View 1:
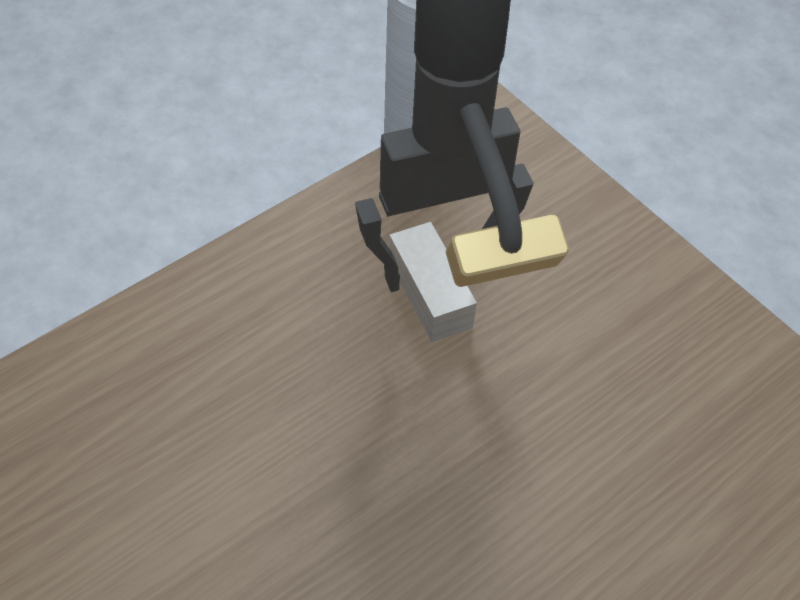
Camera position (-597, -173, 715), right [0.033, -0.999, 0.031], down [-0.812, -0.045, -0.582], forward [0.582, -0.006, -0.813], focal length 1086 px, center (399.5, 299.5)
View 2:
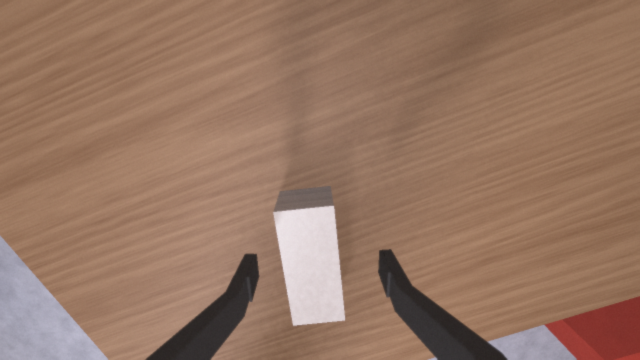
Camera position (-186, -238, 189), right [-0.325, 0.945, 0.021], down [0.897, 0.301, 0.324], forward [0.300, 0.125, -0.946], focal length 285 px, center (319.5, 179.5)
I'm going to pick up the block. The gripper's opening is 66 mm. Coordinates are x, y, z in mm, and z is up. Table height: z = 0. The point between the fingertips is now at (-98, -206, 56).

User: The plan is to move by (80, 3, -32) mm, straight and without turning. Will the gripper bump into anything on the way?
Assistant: Yes

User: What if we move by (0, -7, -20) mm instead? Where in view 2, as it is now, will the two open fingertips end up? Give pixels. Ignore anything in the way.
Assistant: (252, 241) and (360, 238)

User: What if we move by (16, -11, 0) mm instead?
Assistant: (232, 282) and (350, 279)
